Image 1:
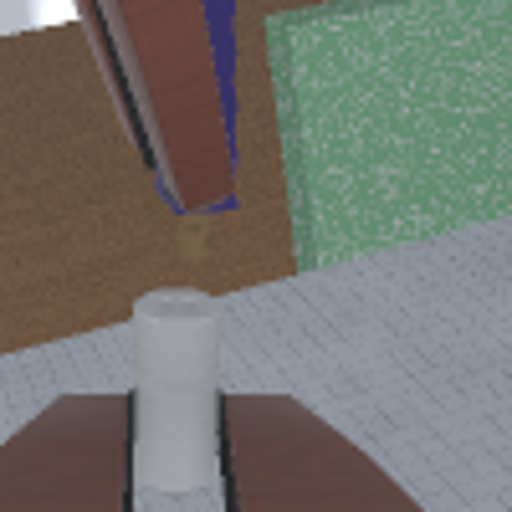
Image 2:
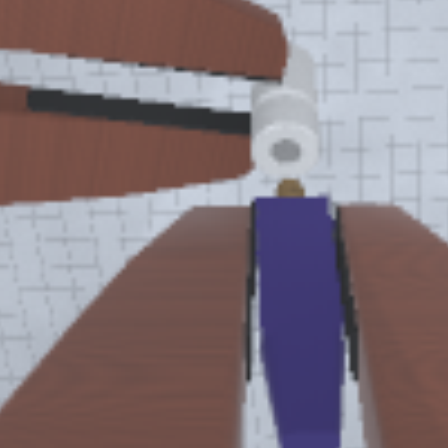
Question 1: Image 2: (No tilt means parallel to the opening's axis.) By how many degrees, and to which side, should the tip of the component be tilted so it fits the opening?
2° to the right
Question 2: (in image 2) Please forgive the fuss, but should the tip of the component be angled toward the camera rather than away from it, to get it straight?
Yes
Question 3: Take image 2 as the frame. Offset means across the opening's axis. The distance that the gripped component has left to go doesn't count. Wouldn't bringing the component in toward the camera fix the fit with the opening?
Yes
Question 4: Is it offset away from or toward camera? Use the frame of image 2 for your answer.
Away
